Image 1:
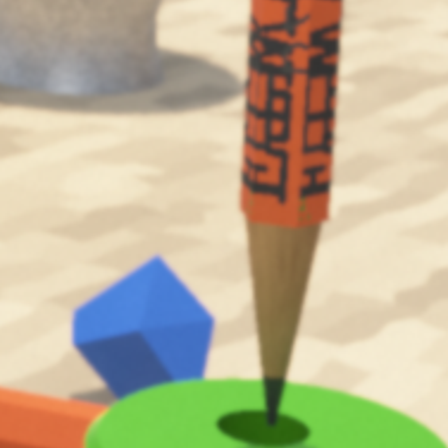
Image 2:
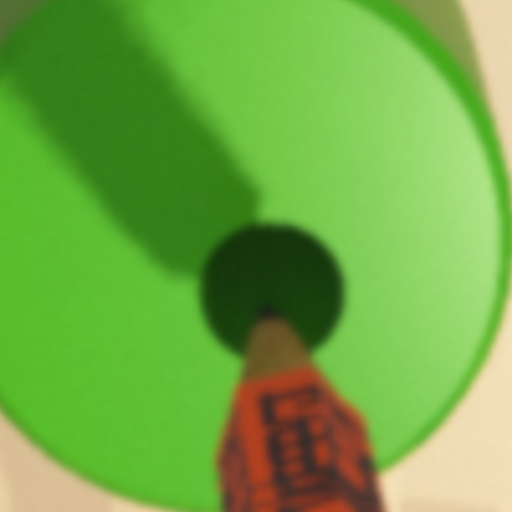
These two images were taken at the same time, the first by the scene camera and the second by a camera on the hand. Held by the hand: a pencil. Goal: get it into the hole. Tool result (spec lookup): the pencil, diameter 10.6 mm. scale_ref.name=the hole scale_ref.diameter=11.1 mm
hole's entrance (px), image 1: (263, 427)
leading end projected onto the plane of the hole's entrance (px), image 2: (267, 310)
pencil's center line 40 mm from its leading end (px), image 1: (291, 87)
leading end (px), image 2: (267, 310)
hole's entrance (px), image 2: (272, 294)
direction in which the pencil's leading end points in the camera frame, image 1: [-0.06, 0.97, 0.24]
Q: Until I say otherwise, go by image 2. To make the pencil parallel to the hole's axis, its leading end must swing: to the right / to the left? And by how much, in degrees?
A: right, 2.7 deg
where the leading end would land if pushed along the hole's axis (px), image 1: (271, 425)
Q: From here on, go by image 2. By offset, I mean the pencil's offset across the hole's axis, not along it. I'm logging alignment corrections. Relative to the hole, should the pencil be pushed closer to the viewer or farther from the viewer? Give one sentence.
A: It should be pushed closer to the viewer.
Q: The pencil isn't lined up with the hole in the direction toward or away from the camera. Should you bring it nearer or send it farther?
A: Nearer
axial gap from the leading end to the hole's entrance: 0.2 mm
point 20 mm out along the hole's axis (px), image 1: (280, 263)
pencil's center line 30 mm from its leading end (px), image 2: (294, 465)
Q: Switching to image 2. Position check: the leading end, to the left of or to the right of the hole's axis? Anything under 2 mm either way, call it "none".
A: none
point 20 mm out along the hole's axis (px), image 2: (276, 393)
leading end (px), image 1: (271, 424)
